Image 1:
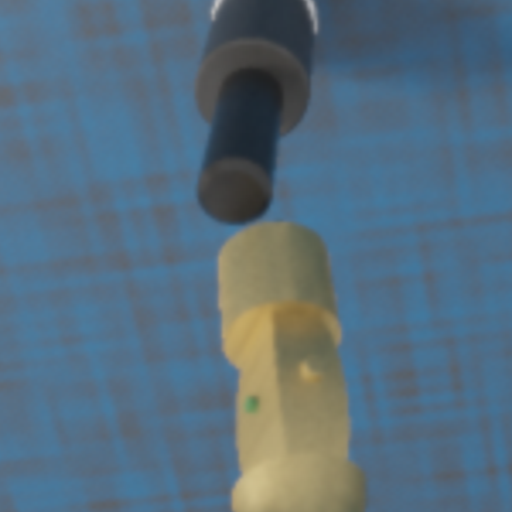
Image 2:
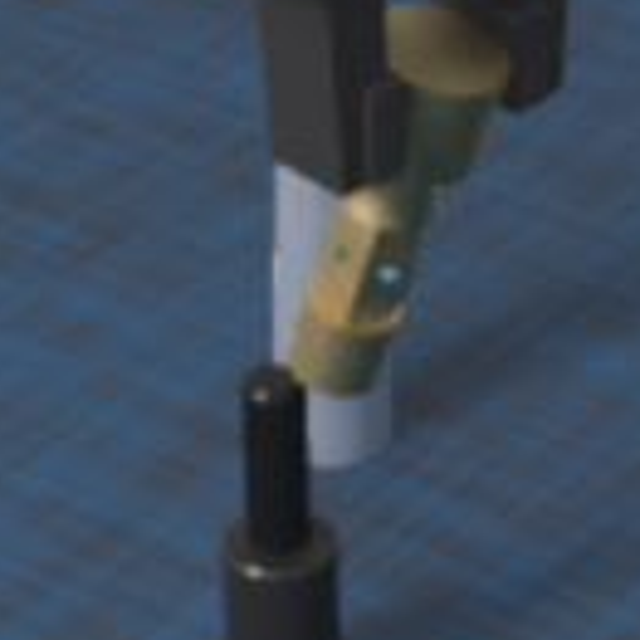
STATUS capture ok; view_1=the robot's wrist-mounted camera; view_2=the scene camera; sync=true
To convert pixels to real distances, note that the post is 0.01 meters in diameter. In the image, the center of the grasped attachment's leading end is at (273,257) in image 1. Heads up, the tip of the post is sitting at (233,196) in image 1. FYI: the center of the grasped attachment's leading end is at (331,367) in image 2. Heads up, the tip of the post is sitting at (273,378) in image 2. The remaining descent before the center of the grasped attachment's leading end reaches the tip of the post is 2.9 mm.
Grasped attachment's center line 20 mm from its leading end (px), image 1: (288,394)
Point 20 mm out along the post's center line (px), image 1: (217,291)
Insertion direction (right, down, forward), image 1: [0.03, -0.34, 0.94]
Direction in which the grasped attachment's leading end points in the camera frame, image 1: [-0.11, -0.56, 0.82]
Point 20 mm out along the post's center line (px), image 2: (269,264)
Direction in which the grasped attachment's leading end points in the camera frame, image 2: [-0.22, 0.75, 0.63]
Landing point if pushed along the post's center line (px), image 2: (331,383)
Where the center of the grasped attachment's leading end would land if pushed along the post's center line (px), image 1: (274,244)
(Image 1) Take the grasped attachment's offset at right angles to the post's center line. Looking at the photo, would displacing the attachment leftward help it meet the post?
Yes
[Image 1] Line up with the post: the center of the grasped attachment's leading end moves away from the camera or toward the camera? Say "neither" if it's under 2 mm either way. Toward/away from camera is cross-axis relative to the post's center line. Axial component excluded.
Toward
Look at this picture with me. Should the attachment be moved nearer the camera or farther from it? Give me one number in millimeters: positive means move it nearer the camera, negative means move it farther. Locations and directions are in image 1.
+6.4 mm
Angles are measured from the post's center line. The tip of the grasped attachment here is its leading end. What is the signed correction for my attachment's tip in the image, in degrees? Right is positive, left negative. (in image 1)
10°
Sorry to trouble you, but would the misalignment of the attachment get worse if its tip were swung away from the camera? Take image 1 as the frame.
No
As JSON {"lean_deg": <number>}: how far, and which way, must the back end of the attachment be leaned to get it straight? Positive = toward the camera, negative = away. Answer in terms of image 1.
{"lean_deg": 13}
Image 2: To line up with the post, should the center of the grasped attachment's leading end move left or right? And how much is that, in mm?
8.6 mm left
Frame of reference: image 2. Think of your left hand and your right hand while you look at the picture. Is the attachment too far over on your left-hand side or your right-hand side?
It's too far over on the right-hand side.
